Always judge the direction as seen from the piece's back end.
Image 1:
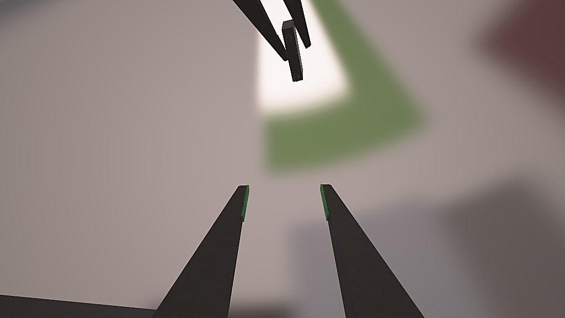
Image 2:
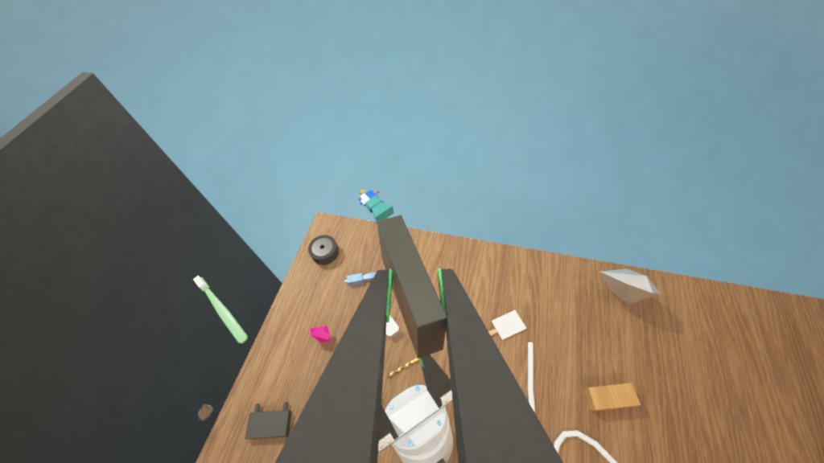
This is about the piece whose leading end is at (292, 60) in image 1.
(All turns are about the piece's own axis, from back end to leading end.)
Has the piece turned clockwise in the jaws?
No
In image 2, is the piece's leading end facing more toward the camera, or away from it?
Away
